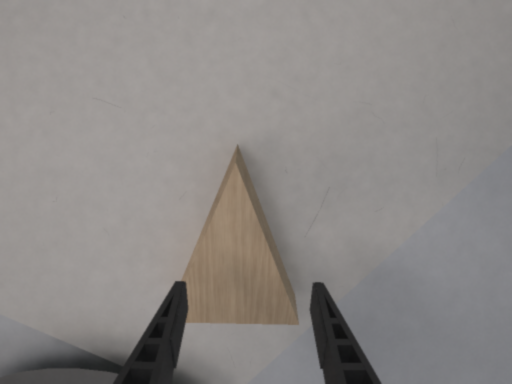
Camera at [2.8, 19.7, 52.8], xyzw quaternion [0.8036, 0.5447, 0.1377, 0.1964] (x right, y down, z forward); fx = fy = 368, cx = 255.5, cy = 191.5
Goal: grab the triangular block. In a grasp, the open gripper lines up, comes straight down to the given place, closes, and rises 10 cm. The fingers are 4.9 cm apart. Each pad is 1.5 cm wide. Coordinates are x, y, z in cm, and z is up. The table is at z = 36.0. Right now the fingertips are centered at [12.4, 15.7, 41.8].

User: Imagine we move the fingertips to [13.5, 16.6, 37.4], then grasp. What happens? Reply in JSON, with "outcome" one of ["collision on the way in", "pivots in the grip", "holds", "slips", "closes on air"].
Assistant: {"outcome": "collision on the way in"}
